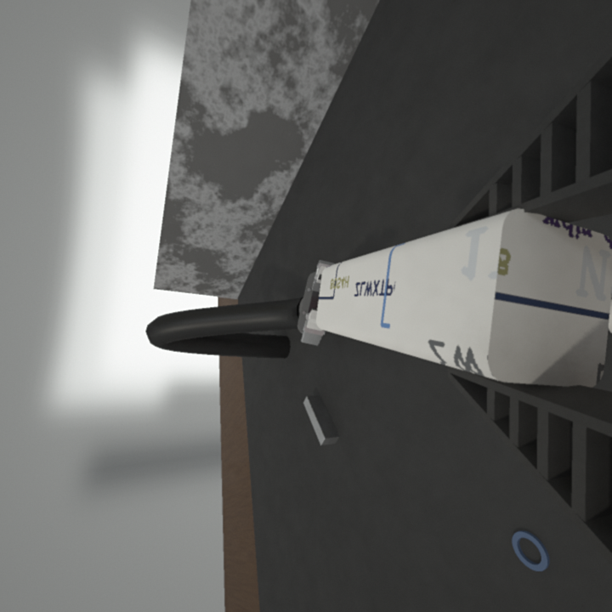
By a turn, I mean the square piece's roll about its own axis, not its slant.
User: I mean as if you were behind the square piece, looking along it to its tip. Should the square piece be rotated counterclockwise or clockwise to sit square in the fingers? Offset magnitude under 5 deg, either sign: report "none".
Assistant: Counterclockwise

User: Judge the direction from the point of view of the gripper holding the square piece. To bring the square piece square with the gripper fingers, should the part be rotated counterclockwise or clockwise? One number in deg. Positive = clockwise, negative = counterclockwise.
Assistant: -7

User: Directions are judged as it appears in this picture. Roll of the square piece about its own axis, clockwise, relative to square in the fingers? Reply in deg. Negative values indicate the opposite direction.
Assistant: 7
